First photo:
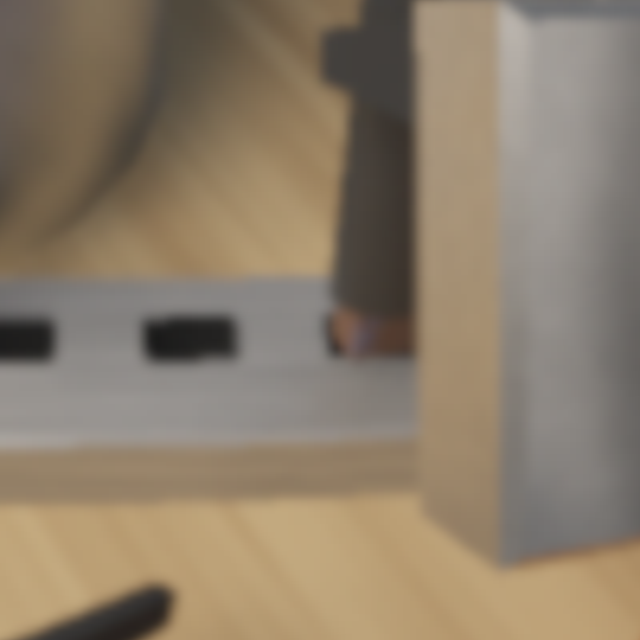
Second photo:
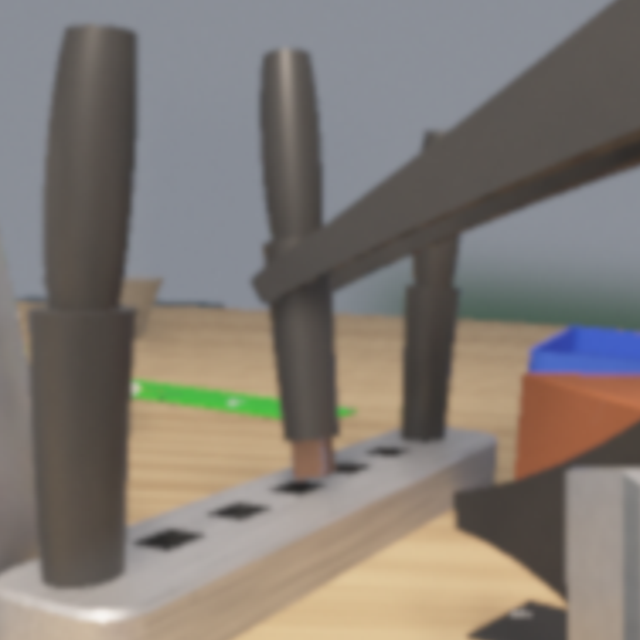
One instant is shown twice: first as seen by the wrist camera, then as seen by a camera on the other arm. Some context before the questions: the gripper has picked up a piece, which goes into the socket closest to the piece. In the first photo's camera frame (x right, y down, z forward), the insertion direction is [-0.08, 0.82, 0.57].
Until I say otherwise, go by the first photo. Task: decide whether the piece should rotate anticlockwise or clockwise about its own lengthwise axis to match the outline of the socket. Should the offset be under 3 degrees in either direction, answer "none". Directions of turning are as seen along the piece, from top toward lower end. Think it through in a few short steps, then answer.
Across its lower end, its midline runs from [341, 346] to [417, 334]
Matched to the socket, that would run from [338, 339] to [420, 341]
So it's rolled about 15° anticlockwise
Answer: clockwise

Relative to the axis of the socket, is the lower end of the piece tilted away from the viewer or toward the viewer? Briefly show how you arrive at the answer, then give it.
Lower end at [379, 340]
20 mm back along its center line: [408, 185]
If it were straight, that would be at [400, 206]
The difference has a component of 25.2 px away from the viewer
At about 6.49 px/mm, that's 25.2 / 6.49 = 3.9 mm
Its top leans asin(3.9 / 20) = 11° that way, so its lower end points toward the viewer
Answer: toward

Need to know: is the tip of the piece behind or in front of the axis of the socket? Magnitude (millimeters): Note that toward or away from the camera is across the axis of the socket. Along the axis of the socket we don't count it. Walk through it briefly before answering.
The first photo: lower end at [379, 340], socket at [372, 334]
The second photo: lower end at [315, 475], socket at [297, 487]
Let g be the gap along the axis, d the offset away from the first photo's camera, and s the offset to the right in the first photo
s ≈ 0.9 mm
In the first photo it looks -0.6 mm out along the axis: 0.69 g + 0.73 d = -0.6
In the second photo it looks 2.3 mm out along the axis: 0.97 g + 0.16 d + 0.17 s = 2.3
Solving: g = 2.8 mm, d = -3.5 mm
Answer: in front, 3.5 mm

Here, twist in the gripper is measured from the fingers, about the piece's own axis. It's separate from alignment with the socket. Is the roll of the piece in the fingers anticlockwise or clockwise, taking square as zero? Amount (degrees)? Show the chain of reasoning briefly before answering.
Across its lower end, its midline runs from [341, 346] to [417, 334]
Square in the fingers, that would run from [340, 344] to [418, 336]
So it's rolled about 4° anticlockwise
Answer: anticlockwise, 4 degrees
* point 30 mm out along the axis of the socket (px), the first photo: [403, 129]
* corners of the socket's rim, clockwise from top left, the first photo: [320, 312], [415, 309], [425, 356], [328, 360]
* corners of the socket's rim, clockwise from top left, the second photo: [265, 490], [294, 479], [329, 484], [301, 496]
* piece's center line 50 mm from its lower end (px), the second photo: [294, 199]
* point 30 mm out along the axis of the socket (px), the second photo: [305, 321]
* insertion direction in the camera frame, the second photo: [-0.08, 0.98, 0.21]
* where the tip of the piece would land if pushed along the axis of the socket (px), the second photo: [314, 490]
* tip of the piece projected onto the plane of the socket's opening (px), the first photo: [377, 356]
